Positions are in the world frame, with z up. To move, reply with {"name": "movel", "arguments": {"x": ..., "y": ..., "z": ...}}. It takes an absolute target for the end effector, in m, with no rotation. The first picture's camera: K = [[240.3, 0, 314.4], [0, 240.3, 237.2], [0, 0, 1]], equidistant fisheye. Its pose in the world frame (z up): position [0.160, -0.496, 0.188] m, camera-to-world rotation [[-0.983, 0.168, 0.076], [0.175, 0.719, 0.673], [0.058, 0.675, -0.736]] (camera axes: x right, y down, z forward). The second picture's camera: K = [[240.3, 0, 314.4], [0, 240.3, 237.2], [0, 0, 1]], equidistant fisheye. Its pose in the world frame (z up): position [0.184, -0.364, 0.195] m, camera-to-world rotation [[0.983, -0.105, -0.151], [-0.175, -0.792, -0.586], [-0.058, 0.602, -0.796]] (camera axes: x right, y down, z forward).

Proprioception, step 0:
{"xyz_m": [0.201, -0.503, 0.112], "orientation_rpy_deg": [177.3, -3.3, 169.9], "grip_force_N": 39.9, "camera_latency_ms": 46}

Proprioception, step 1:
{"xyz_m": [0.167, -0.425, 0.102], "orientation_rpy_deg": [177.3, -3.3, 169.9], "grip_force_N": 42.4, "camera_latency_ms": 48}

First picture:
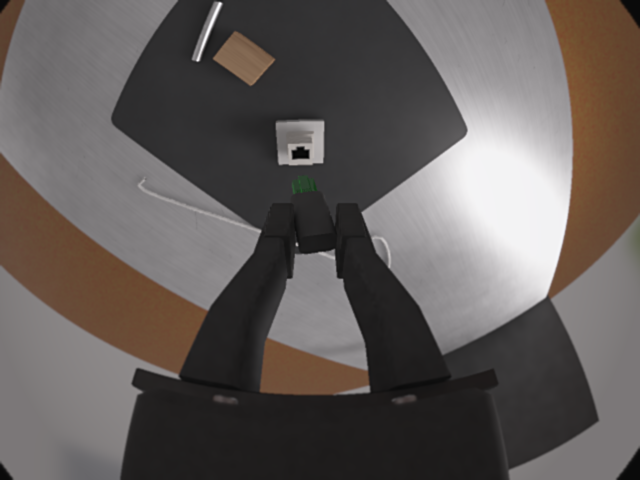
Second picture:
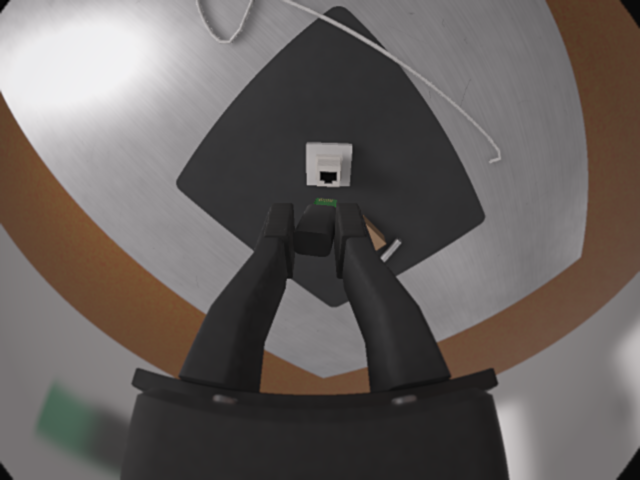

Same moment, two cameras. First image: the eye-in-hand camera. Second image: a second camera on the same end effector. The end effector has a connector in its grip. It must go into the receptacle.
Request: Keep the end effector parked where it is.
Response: {"name": "movel", "arguments": {"x": 0.167, "y": -0.425, "z": 0.102}}

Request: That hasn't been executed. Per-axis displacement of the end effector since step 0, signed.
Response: [-0.034, 0.078, -0.010]

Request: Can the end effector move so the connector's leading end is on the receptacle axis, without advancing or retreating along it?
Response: {"name": "movel", "arguments": {"x": 0.168, "y": -0.425, "z": 0.102}}

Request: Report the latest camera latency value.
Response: 48 ms
